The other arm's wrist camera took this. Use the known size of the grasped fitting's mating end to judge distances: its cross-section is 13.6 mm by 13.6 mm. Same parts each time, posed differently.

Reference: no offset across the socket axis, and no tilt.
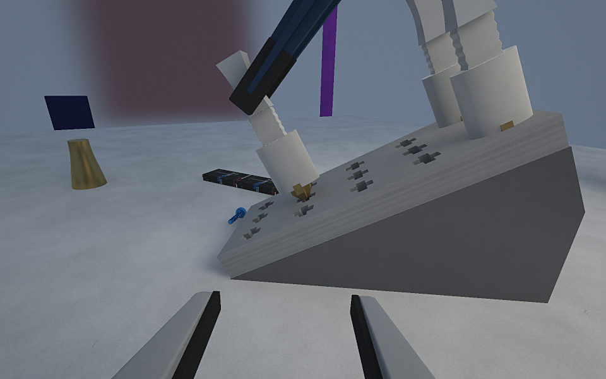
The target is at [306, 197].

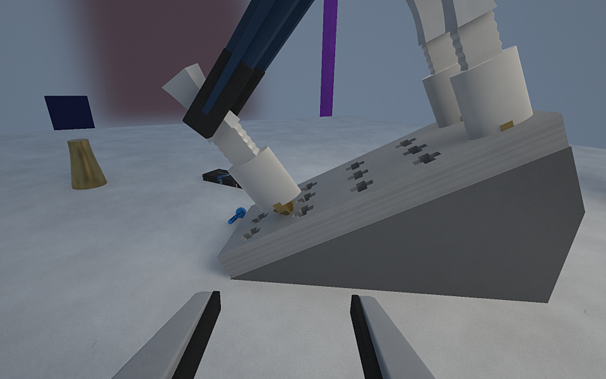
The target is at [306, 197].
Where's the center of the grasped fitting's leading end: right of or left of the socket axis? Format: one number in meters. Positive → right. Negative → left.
-0.0138

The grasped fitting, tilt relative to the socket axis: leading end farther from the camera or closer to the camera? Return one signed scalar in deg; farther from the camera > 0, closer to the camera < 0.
8.7

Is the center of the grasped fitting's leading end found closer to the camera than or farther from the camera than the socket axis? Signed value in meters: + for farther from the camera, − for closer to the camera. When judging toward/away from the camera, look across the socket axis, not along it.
-0.0113

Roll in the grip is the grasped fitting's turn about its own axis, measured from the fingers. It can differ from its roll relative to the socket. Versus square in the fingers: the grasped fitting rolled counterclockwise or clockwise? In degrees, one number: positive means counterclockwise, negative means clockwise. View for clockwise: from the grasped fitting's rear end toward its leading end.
-7.4

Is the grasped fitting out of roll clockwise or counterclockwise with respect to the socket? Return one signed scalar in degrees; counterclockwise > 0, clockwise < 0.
-6.9
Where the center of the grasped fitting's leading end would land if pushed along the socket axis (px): [289, 212]
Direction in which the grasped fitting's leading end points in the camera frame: [0.54, 0.73, 0.41]

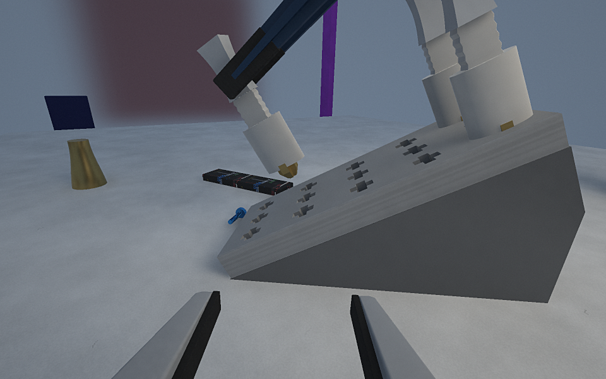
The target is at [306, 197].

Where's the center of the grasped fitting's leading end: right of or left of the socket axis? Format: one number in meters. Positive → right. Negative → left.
-0.0009

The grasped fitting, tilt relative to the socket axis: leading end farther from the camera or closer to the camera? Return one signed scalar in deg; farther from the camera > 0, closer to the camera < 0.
3.2

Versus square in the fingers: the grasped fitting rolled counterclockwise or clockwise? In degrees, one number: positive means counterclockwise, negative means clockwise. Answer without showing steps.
-8.4

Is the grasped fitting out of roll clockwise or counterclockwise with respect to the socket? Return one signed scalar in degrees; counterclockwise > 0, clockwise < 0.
-8.6
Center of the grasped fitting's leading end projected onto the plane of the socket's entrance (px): [302, 193]
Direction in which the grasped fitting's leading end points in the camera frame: [0.49, 0.81, 0.32]

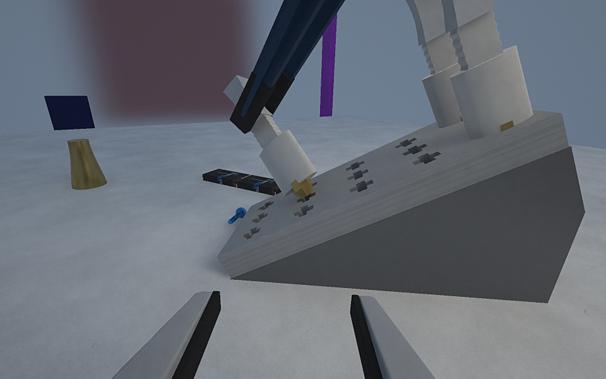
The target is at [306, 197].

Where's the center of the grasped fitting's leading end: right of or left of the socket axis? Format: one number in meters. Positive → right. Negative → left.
0.0017

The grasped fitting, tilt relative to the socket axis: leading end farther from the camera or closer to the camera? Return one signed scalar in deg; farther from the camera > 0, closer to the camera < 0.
-25.3

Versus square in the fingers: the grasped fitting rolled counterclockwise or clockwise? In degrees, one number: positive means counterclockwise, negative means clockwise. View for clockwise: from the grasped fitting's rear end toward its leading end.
15.7

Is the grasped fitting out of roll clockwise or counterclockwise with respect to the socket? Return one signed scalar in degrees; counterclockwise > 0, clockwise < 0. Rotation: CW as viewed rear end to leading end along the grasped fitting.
-12.8
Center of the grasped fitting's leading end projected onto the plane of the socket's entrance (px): [309, 198]
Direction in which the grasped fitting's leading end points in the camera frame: [0.54, 0.83, -0.17]

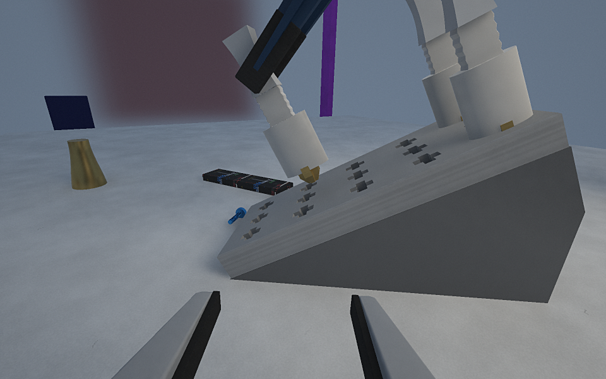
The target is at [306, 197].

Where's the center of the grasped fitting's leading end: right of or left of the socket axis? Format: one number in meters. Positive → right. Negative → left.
0.0098

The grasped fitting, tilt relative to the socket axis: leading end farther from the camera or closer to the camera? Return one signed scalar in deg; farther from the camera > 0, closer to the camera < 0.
0.0

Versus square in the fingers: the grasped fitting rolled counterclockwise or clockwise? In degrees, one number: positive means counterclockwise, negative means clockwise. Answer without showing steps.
0.0

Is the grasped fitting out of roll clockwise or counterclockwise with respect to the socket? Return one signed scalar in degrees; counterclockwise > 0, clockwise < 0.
-3.4
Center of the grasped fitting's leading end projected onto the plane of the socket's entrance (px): [319, 192]
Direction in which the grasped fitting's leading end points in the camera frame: [0.45, 0.85, 0.27]

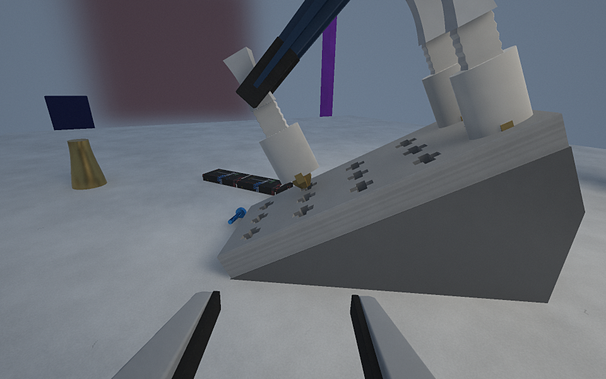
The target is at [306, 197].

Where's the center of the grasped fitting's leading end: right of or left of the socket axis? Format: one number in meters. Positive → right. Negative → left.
0.0037

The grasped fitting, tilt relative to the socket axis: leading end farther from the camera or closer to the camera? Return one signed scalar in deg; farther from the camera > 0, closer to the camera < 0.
0.1

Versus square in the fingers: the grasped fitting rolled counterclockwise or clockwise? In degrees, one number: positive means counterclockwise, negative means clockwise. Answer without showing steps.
0.0

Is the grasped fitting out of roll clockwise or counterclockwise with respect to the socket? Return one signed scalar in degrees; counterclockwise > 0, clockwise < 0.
2.5
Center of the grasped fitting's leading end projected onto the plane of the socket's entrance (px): [308, 190]
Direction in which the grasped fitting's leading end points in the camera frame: [0.45, 0.85, 0.27]

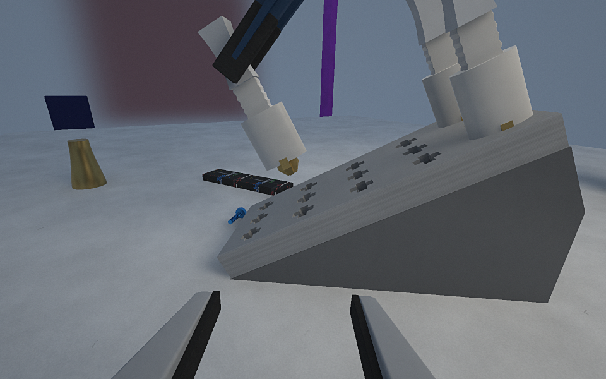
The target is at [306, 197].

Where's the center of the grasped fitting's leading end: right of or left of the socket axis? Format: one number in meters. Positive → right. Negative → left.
0.0000

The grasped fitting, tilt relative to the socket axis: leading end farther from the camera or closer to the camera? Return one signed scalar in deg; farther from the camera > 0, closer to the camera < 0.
0.0

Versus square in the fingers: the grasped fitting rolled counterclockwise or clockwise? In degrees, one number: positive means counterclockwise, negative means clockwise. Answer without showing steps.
-6.4

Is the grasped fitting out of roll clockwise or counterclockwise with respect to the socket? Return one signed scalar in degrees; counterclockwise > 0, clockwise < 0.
0.0
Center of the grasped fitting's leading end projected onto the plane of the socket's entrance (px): [306, 197]
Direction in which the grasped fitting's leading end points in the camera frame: [0.45, 0.85, 0.27]

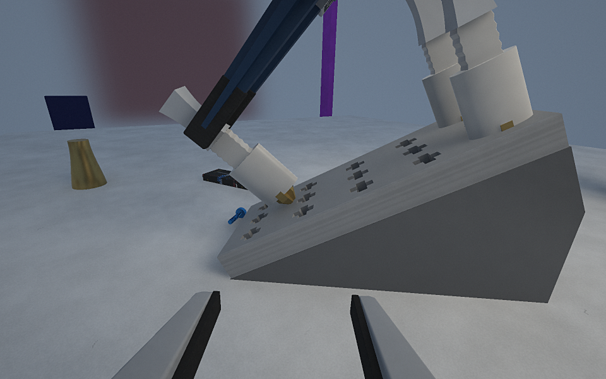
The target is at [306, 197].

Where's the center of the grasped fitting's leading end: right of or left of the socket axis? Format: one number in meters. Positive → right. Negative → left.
-0.0091

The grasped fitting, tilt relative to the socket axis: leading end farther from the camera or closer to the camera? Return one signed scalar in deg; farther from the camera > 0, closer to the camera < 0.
3.7

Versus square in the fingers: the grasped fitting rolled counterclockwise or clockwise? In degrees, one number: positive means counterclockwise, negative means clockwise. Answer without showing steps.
-5.5

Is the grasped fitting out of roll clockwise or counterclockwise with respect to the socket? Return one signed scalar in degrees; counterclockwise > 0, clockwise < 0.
-1.9
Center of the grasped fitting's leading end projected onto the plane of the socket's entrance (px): [293, 202]
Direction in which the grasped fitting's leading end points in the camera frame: [0.71, 0.63, 0.32]
